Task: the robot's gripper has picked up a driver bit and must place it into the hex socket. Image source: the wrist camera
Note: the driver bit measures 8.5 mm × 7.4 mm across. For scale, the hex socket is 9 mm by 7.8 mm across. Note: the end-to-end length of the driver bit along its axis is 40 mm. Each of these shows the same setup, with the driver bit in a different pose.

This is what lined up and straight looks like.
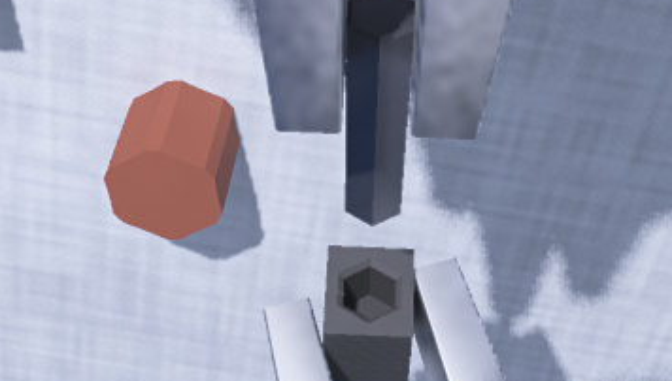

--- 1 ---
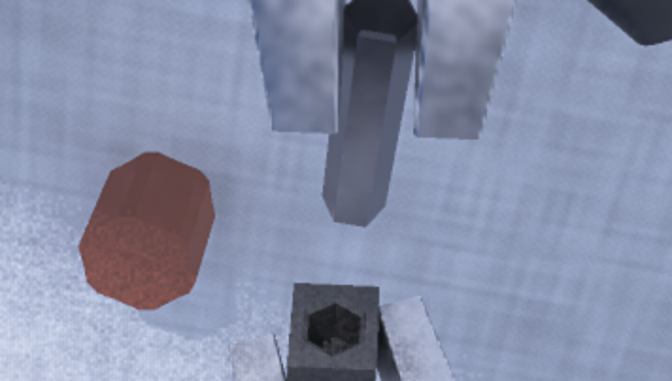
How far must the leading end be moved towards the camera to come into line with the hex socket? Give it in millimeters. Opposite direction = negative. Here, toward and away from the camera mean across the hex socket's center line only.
0
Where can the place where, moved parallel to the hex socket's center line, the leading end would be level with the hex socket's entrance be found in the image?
[350, 326]

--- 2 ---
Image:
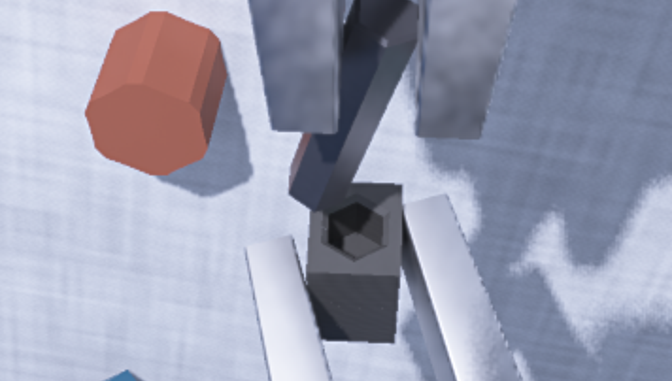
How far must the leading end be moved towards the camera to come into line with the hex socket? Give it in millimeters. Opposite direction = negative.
0
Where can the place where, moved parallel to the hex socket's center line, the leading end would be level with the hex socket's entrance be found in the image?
[317, 230]

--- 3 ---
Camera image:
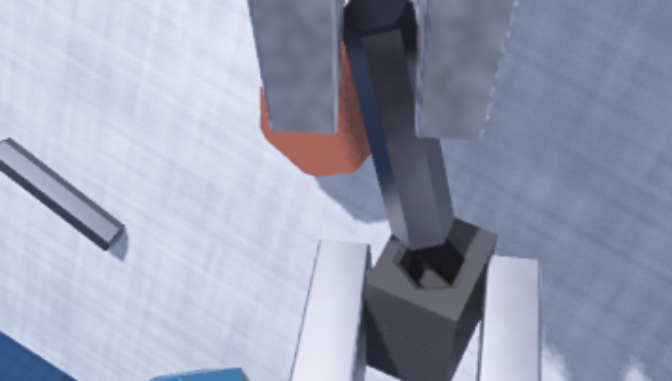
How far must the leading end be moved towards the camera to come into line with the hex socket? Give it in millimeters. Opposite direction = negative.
1
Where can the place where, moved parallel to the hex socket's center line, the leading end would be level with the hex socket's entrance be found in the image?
[420, 252]

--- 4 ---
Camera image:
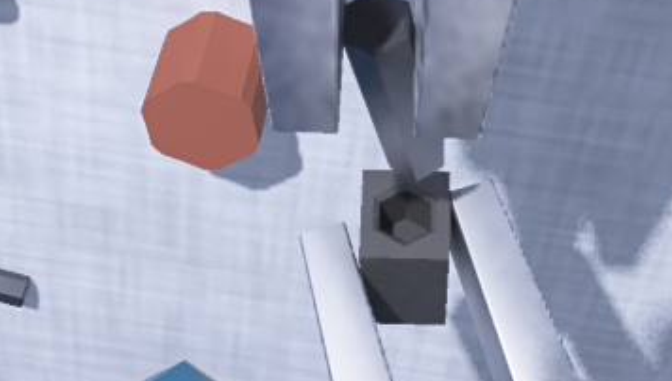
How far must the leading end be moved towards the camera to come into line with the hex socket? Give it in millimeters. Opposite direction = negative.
-1
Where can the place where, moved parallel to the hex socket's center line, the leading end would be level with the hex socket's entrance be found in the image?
[416, 220]

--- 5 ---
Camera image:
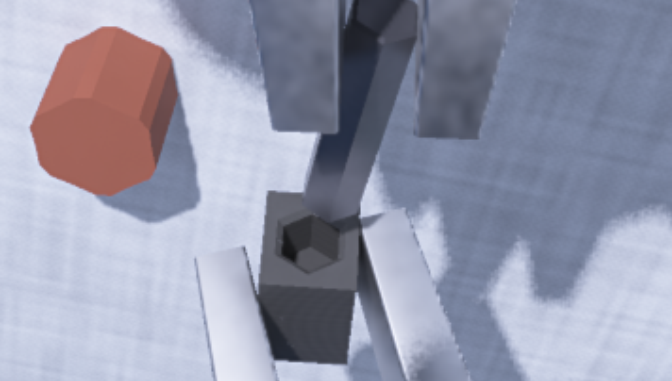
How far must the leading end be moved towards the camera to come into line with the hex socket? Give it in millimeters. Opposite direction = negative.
2
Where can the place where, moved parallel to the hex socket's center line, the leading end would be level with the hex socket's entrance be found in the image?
[327, 227]
